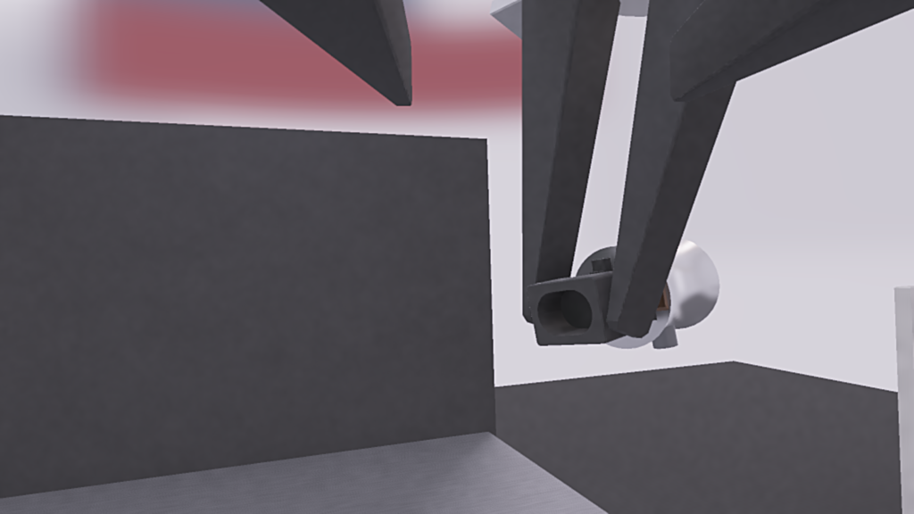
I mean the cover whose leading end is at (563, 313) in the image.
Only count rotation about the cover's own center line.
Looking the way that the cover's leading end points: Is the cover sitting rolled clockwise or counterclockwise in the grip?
Clockwise
